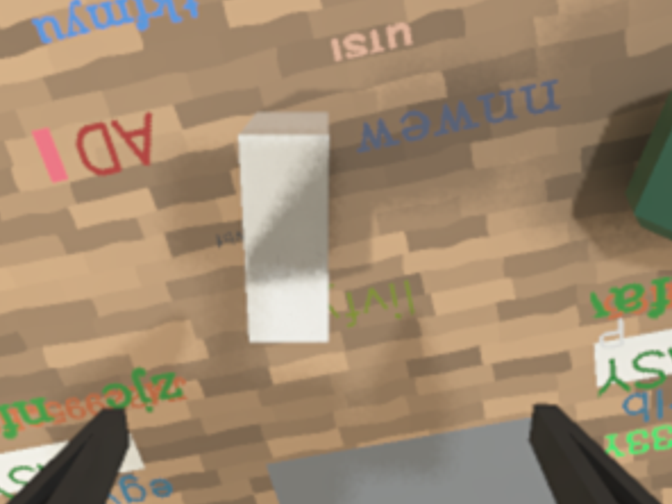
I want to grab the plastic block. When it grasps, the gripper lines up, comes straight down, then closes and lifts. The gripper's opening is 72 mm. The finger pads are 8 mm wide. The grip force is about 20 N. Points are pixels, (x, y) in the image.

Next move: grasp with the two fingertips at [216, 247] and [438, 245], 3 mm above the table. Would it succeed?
Yes.
